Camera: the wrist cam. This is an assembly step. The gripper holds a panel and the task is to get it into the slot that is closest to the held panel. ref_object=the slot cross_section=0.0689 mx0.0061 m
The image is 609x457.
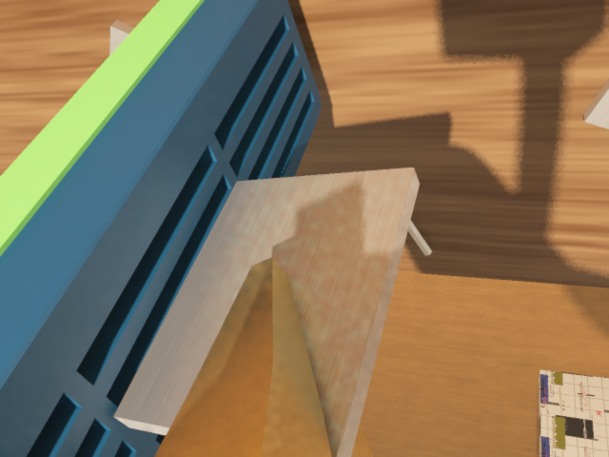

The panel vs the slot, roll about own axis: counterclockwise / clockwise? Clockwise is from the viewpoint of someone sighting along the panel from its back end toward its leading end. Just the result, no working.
Counterclockwise
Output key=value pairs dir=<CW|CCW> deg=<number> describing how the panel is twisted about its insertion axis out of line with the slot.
dir=CCW deg=2.2
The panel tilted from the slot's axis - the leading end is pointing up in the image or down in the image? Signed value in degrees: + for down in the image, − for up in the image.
-0.3
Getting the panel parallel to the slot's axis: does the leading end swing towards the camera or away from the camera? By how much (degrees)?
Towards, 5.5°
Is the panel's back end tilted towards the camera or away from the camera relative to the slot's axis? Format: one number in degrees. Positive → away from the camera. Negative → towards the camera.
-5.5
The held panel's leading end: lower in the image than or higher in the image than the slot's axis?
Lower
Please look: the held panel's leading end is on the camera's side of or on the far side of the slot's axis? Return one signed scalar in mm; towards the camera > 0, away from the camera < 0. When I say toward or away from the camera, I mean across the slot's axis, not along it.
0.4
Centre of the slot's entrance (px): (179, 274)
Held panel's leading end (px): (189, 287)
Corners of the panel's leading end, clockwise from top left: (236, 181), (245, 195), (128, 427), (112, 416)
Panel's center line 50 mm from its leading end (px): (381, 295)
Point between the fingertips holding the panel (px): (285, 286)
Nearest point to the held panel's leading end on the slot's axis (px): (191, 274)
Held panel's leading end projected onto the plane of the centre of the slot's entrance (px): (178, 287)
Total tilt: 5.5°
